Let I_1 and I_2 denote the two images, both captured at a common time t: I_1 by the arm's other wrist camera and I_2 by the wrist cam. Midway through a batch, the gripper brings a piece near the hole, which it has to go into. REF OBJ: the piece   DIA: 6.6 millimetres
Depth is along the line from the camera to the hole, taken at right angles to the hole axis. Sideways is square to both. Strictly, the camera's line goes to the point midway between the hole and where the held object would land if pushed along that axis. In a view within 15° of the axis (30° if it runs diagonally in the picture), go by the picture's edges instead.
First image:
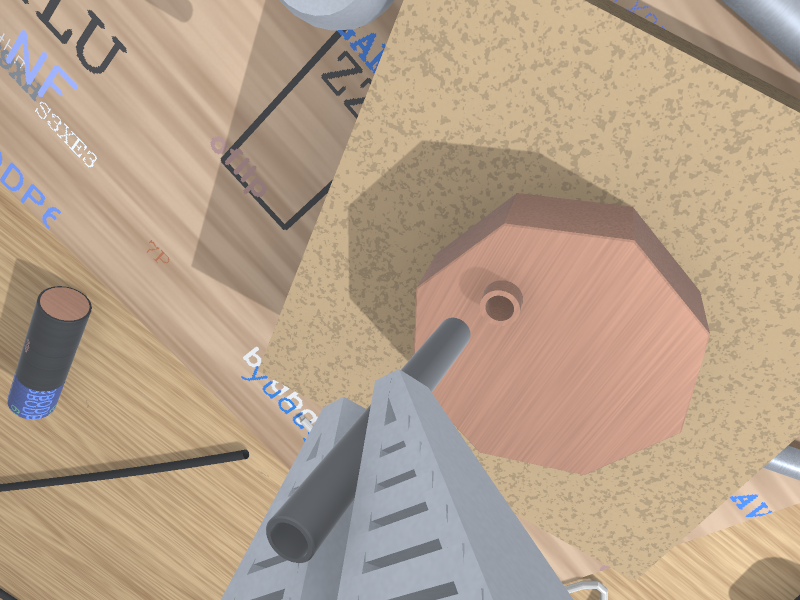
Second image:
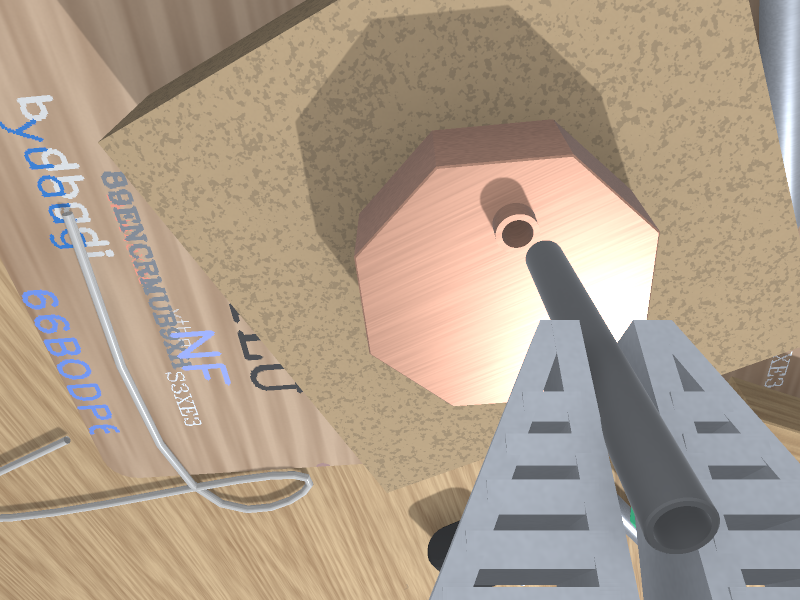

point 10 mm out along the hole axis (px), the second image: (525, 257)
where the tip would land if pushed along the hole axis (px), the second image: (522, 195)
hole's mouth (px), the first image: (499, 308)
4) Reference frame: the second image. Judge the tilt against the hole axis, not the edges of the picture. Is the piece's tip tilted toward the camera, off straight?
No.
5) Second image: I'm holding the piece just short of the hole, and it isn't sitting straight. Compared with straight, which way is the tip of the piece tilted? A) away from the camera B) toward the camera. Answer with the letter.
A
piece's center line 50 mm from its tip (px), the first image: (340, 475)
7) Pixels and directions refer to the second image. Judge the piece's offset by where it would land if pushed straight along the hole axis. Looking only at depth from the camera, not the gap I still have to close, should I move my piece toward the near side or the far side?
Toward the far side.
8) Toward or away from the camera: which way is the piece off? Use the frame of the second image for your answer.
Toward the camera
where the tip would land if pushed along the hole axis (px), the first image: (478, 278)
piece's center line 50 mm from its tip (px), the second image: (634, 434)
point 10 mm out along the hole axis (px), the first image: (492, 329)
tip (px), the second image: (544, 257)
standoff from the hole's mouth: 25 mm
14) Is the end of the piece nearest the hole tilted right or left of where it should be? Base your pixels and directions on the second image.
left
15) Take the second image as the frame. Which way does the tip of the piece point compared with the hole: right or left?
Left
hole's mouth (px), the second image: (517, 234)
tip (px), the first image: (454, 332)
